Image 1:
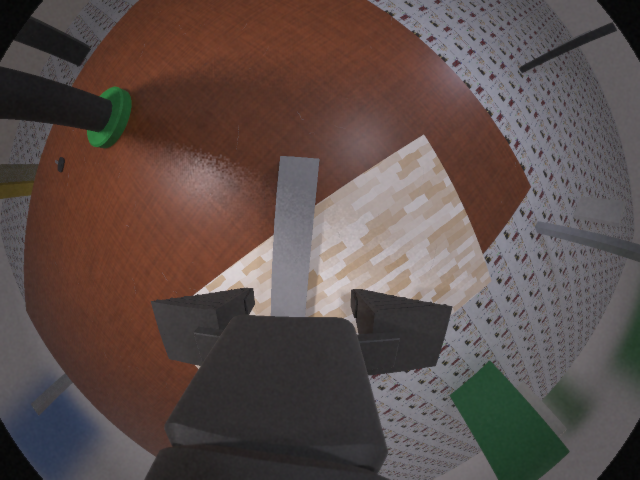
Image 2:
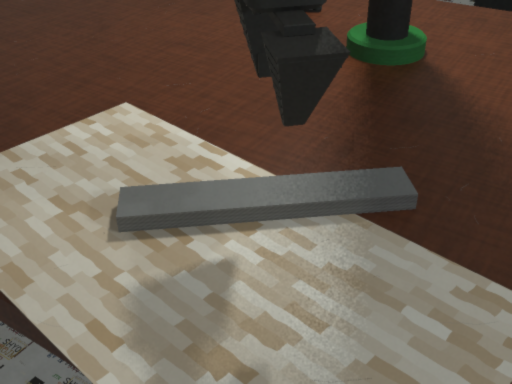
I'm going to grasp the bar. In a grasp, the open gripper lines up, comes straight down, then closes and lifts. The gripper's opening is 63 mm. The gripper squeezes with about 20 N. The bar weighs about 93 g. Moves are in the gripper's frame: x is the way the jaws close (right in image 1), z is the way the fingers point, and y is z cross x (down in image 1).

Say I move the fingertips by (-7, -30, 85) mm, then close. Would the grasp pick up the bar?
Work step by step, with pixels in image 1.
Open fingertips: (267, 231) and (332, 231)
Their height above the table: 9 mm
Way in: clear.
The fingers overlap it by 4 mm from their tips.
Width at the pads: 38 mm
Once gripped, the pads press on it about 5° from head-on.
Weight: about 93 g
Center of mass: (291, 264), 34 mm horizontally from the middle of where it's gripped
The pads can hold that.
Answer: Yes

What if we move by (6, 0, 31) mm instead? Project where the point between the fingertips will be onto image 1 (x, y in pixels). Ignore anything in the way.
(311, 280)

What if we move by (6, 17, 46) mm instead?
(312, 292)

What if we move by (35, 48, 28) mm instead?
(347, 333)

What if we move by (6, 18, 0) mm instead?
(310, 321)

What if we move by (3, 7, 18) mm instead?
(308, 295)

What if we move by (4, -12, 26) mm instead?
(309, 268)

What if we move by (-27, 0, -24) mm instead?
(251, 313)

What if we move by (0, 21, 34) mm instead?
(305, 303)
